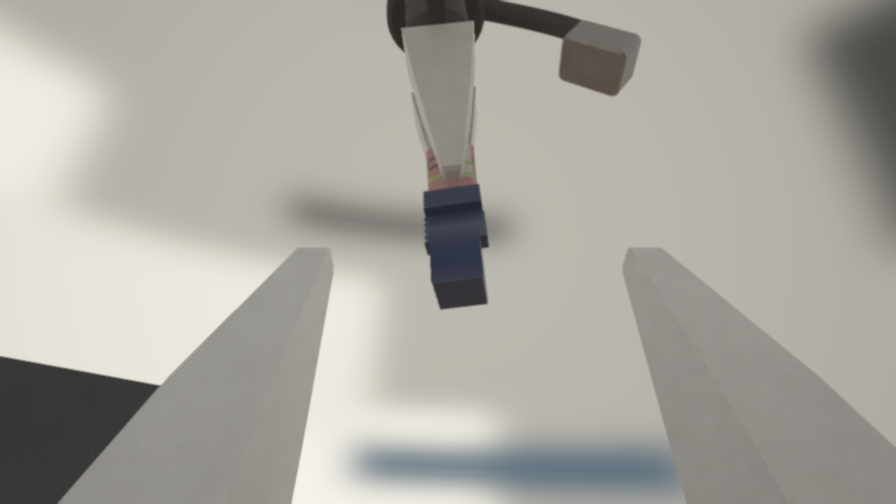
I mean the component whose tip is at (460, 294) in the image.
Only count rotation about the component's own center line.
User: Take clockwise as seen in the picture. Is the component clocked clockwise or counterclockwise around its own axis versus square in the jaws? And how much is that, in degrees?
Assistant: 5 degrees counterclockwise
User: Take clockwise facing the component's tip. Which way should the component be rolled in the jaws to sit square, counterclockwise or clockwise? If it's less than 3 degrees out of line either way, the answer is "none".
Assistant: Clockwise
